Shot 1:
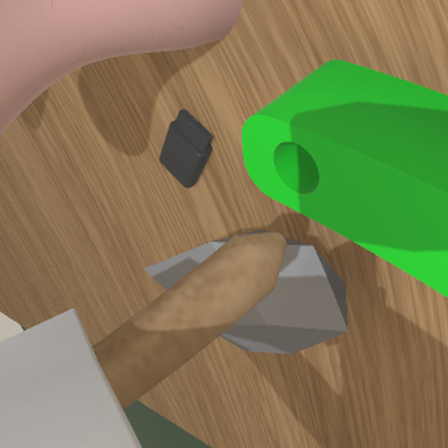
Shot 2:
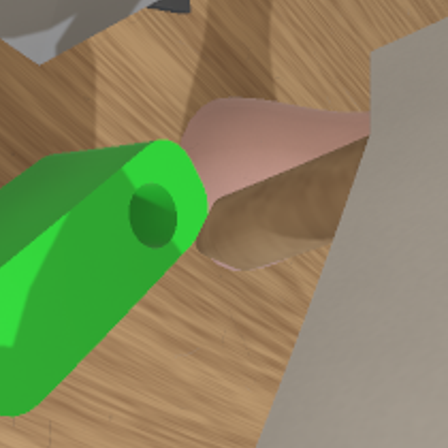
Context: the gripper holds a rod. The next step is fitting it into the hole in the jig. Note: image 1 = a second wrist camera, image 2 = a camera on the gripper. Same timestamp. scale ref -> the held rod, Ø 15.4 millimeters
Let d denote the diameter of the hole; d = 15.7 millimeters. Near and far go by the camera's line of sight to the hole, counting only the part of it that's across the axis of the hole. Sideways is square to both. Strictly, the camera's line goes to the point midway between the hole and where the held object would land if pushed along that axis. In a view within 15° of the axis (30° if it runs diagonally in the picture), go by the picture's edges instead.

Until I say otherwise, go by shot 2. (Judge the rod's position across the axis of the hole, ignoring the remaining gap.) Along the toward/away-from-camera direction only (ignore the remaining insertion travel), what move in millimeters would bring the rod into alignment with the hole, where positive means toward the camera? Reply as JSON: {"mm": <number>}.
{"mm": -11}
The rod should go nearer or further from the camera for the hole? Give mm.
Further, 11 mm.
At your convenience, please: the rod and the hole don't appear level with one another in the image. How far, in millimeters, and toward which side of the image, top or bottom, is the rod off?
Toward the bottom, 7 mm
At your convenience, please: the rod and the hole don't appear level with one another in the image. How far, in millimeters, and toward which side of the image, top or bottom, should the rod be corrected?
Toward the top, 7 mm
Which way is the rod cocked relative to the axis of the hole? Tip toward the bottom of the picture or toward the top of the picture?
down
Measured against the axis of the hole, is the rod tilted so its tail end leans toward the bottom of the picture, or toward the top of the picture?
up
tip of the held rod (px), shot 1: (280, 239)
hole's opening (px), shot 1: (295, 168)
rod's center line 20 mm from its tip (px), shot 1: (218, 292)
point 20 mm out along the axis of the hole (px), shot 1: (252, 204)
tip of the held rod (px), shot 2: (203, 244)
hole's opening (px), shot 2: (153, 215)
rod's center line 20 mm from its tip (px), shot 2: (280, 217)
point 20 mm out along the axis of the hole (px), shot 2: (217, 211)
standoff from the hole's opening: 25 mm
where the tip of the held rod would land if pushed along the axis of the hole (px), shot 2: (119, 245)
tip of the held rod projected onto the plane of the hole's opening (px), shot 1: (335, 187)
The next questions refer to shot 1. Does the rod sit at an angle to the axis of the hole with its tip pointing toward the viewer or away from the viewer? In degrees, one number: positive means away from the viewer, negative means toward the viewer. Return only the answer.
-13
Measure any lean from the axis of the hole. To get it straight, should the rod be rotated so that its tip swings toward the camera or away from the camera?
Away from the camera
